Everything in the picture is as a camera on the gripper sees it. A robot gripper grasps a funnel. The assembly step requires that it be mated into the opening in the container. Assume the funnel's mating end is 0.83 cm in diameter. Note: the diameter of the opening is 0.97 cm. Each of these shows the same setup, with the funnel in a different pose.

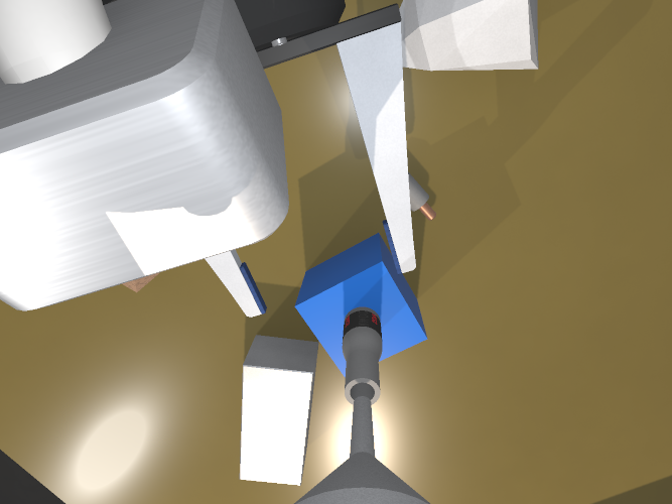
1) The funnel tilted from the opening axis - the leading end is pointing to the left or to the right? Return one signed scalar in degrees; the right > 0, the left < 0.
0
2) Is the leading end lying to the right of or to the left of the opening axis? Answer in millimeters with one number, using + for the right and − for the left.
0.0
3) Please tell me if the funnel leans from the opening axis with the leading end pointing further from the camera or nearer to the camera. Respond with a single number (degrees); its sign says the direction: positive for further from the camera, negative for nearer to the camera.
0
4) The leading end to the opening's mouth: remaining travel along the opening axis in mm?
5.9 mm

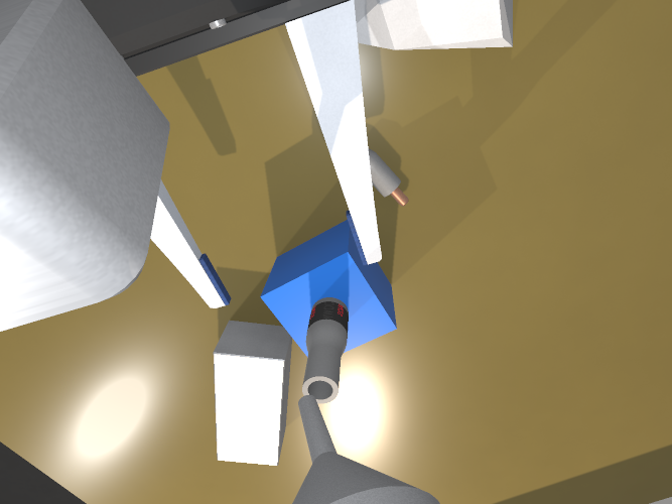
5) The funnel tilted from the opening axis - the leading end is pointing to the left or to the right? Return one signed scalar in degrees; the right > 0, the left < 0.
-19
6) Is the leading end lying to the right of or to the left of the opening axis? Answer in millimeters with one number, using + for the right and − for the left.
-4.3
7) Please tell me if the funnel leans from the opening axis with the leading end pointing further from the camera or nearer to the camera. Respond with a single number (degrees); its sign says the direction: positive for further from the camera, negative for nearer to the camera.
4
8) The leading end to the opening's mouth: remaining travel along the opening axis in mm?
7.2 mm

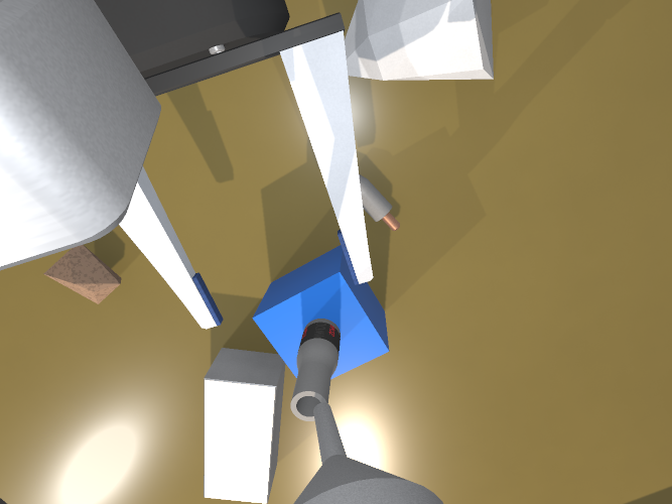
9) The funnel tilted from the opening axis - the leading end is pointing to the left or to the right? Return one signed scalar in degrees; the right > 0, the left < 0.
-14
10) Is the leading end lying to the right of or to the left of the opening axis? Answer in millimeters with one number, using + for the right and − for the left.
5.0
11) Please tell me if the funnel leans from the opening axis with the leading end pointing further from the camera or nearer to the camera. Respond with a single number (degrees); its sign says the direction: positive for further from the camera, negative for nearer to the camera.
3
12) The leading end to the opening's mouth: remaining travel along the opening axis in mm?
1.3 mm

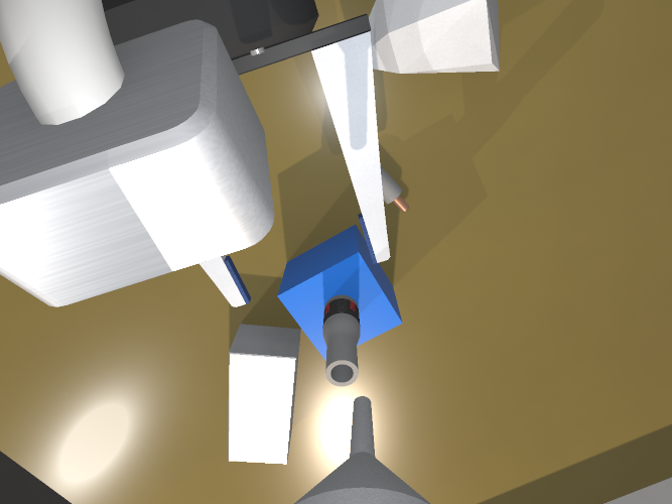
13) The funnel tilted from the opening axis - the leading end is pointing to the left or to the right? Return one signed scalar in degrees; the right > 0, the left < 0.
3
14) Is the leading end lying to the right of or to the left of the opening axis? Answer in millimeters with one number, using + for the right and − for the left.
7.6
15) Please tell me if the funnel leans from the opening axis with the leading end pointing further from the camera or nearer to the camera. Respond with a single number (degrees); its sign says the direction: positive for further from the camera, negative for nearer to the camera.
2
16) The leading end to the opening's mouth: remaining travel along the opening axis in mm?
21.8 mm

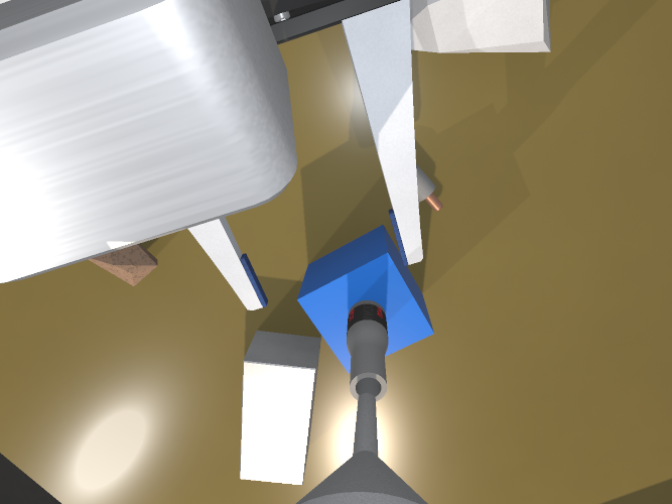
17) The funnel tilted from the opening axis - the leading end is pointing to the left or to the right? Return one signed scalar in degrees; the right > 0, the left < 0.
2
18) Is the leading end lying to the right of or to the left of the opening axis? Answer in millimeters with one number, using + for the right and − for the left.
-0.6
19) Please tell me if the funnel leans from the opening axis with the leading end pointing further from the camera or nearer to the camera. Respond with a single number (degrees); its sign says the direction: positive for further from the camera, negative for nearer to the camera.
-2
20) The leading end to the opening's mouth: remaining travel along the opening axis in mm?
0.8 mm

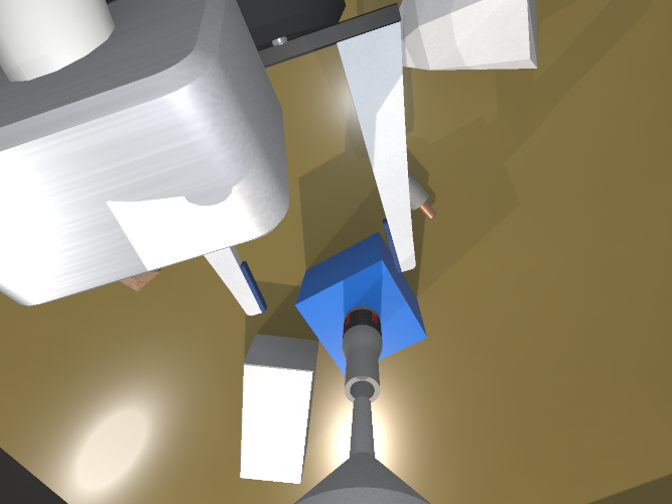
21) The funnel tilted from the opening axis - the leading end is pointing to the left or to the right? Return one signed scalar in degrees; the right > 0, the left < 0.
0
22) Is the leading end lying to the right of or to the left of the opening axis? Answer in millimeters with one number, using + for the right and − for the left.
-0.1
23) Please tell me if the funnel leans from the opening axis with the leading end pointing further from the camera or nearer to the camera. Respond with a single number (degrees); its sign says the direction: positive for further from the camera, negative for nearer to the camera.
0
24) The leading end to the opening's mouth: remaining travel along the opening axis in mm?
6.9 mm

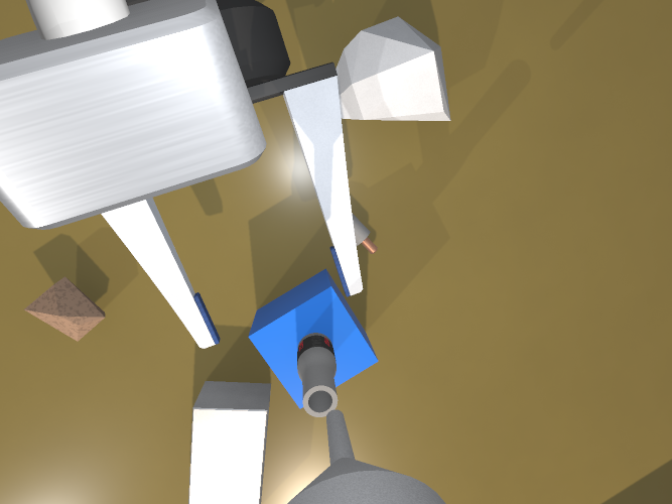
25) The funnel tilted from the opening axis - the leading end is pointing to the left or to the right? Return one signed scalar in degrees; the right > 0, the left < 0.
-1
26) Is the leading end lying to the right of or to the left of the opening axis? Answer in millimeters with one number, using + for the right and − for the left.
4.8
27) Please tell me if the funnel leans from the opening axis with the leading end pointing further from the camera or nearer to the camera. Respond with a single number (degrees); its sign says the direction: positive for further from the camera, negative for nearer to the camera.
-4
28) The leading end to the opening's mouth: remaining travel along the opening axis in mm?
10.7 mm

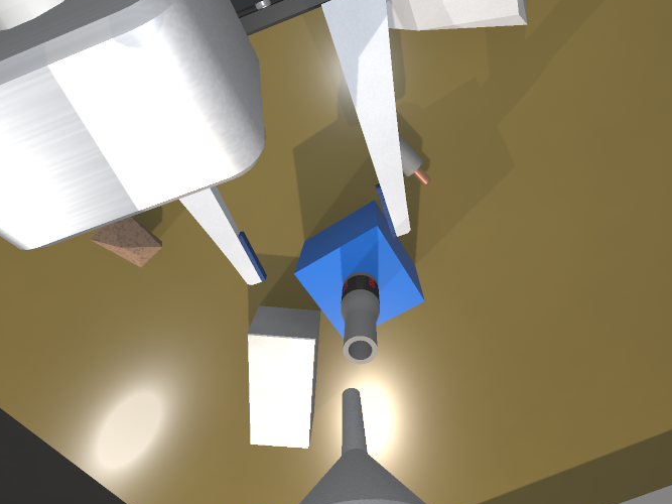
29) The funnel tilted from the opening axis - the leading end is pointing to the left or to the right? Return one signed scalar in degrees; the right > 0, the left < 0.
-4
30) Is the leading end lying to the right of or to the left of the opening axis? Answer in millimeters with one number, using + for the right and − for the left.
-3.2
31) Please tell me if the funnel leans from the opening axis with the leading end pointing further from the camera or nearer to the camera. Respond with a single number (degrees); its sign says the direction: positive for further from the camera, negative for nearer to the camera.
-2
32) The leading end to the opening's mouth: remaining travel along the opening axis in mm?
18.3 mm
